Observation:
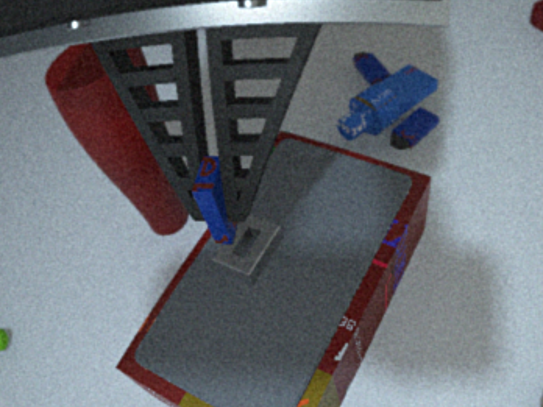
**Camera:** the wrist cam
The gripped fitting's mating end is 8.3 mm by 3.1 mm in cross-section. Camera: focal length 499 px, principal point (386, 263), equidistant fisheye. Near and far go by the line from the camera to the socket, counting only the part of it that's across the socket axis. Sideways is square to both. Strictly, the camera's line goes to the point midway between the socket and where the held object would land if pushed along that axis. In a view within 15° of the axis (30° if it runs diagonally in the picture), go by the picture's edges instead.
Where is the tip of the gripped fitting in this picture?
(232, 237)
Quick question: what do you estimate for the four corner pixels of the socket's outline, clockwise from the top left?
(248, 226), (261, 231), (243, 257), (231, 252)
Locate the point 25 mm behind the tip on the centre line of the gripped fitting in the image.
(207, 173)
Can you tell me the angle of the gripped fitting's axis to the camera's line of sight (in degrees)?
37°
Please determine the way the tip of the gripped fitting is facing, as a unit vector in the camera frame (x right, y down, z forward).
[-0.02, 0.52, 0.86]
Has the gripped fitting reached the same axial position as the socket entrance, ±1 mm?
no
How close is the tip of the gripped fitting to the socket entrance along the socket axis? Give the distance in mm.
7.2 mm
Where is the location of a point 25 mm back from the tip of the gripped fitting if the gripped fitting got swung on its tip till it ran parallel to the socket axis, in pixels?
(206, 173)
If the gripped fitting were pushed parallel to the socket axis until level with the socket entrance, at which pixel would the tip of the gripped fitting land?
(239, 252)
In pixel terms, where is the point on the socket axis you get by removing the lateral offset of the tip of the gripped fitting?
(240, 226)
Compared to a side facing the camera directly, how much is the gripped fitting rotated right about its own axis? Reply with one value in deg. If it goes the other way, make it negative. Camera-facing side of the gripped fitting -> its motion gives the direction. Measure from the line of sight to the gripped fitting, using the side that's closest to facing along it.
-30
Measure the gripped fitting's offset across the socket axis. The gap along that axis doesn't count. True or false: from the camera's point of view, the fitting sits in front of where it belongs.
True
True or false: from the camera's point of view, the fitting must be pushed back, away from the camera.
True
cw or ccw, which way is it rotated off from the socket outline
ccw
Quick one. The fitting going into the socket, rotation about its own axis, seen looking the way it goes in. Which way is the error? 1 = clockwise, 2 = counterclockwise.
2
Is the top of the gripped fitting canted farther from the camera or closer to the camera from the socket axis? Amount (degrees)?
0°
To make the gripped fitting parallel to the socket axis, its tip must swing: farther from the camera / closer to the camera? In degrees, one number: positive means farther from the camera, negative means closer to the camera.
0
